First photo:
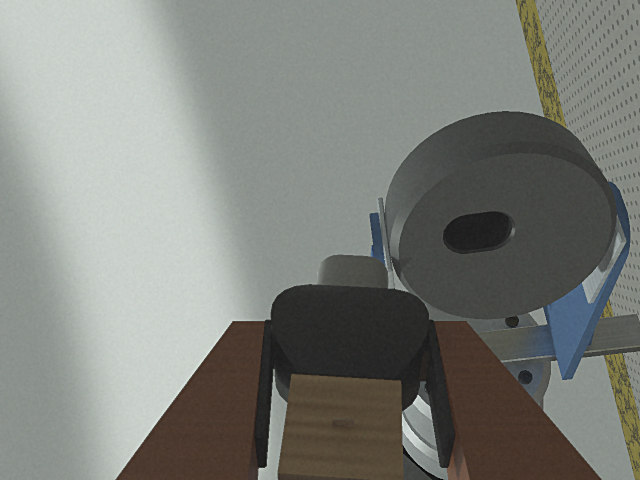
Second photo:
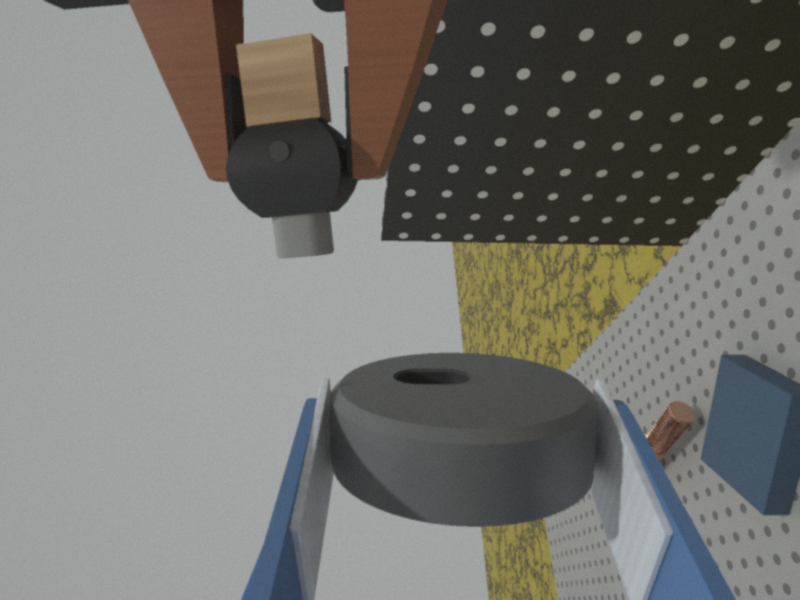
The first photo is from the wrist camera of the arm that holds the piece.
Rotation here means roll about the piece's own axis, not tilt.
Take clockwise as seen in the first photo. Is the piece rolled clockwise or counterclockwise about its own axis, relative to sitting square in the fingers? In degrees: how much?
0 deg
